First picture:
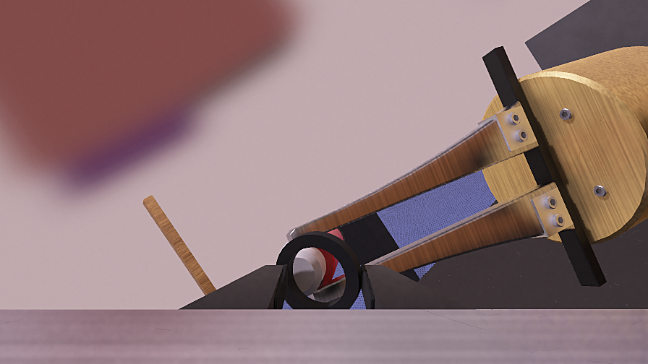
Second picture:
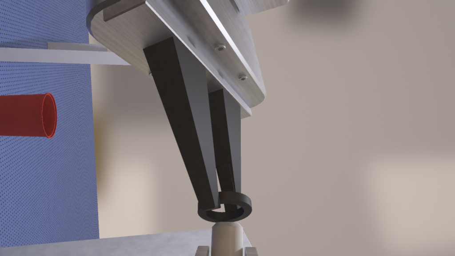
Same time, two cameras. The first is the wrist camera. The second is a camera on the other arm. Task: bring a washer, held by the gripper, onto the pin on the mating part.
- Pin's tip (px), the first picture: [297, 275]
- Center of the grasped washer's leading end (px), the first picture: [320, 273]
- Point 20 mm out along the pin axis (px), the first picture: [284, 290]
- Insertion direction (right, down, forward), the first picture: [0.09, 0.05, 0.99]
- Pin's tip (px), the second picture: [227, 222]
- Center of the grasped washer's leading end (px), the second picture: [224, 212]
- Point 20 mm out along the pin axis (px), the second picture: [228, 180]
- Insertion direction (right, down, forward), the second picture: [-0.02, 0.92, -0.38]
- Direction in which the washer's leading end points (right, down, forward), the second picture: [0.05, 0.77, -0.64]
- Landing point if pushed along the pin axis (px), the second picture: [224, 221]
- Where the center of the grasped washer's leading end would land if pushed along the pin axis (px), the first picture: [321, 270]
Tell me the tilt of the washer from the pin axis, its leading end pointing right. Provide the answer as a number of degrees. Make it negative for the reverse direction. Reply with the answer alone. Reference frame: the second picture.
4
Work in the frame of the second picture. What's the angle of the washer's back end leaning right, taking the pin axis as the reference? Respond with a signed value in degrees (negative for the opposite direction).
-4
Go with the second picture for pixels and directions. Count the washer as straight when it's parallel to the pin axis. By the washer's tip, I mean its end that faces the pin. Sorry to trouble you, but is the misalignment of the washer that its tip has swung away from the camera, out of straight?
No
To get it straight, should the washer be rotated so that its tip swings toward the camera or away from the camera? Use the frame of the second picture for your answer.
Away from the camera
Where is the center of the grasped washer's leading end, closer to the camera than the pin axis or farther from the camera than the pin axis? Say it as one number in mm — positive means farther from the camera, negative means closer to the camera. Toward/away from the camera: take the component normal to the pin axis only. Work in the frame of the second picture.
-7
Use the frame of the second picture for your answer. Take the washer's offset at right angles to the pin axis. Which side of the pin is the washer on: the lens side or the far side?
the lens side
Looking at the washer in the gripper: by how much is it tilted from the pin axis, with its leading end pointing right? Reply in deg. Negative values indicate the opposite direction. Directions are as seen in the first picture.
15
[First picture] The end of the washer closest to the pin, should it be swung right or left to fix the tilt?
It should be swung left.
